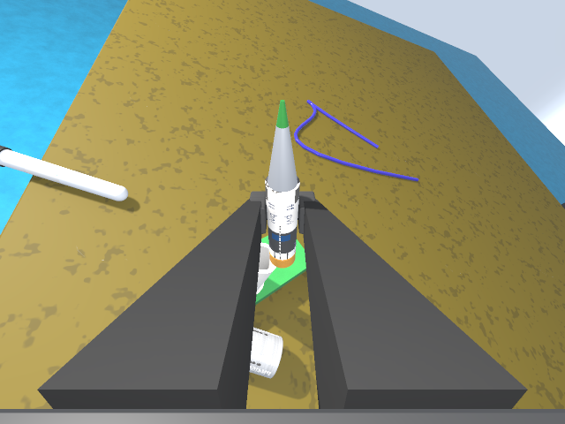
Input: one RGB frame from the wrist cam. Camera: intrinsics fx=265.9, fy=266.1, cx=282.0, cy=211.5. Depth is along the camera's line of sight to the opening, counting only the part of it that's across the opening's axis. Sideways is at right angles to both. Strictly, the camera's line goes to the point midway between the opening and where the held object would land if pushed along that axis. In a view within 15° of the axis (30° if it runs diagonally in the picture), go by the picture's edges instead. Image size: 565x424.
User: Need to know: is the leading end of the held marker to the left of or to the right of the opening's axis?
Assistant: right

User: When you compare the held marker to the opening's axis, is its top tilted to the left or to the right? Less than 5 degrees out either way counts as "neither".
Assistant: left

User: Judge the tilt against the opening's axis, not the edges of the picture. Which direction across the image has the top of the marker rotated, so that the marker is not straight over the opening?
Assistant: Left

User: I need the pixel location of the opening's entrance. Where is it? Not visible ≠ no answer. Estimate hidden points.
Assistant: (262, 257)

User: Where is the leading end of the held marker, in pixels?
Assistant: (282, 257)

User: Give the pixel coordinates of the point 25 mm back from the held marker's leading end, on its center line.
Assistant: (282, 232)

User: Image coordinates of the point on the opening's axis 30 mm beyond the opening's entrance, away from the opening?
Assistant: (277, 234)

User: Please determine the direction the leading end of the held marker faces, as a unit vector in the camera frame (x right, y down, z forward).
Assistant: [0.00, 0.68, 0.73]

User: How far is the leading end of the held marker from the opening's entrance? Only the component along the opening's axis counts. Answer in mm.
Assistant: 5.6 mm

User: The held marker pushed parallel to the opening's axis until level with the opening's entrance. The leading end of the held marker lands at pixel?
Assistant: (279, 261)

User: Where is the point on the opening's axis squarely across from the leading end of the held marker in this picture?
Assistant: (264, 253)

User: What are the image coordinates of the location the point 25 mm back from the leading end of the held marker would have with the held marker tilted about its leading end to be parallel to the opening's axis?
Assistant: (297, 239)
